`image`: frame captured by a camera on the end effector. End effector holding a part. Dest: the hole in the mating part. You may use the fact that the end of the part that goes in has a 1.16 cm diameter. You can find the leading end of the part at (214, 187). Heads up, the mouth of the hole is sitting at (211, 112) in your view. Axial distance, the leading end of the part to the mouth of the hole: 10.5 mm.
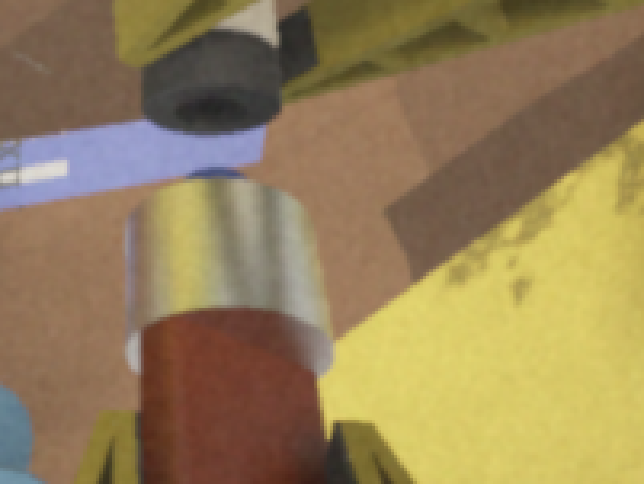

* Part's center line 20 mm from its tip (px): (225, 301)
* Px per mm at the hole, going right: 6.2
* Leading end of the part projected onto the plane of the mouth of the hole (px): (211, 125)

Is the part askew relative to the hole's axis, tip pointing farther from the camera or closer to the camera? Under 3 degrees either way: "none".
Farther

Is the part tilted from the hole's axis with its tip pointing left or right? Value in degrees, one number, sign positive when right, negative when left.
-2.1

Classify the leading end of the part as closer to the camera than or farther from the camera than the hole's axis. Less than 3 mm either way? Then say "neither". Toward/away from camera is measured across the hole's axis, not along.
Farther

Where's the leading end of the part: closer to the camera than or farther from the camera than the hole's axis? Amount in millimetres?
6 mm farther
